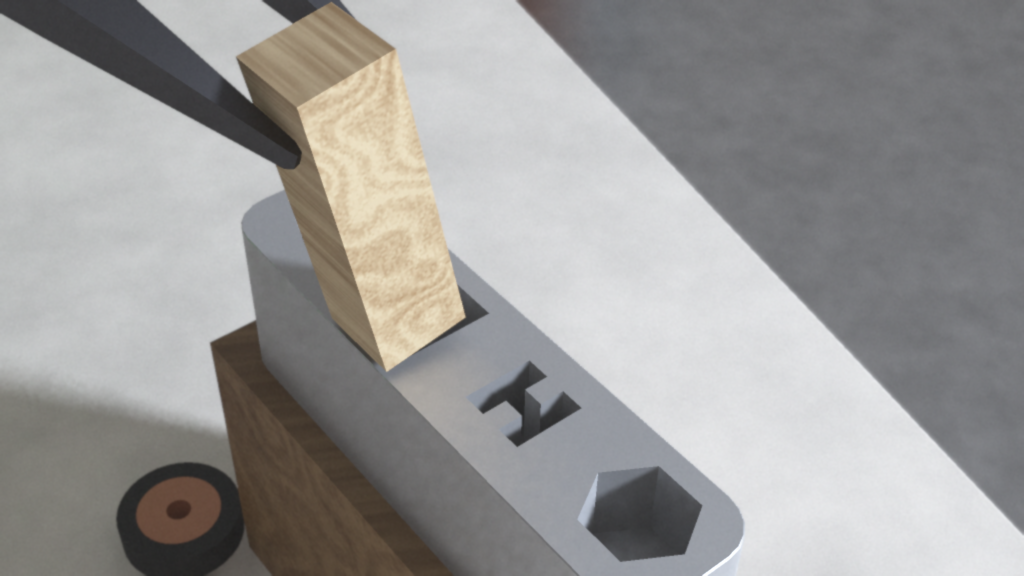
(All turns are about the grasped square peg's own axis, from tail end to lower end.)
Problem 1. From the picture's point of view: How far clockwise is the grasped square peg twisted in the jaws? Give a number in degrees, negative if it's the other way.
16

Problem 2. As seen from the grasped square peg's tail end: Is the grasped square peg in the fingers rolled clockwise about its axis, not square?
Yes

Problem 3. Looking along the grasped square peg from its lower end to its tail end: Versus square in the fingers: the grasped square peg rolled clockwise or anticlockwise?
Anticlockwise

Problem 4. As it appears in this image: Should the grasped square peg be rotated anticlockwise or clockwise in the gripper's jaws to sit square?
Anticlockwise
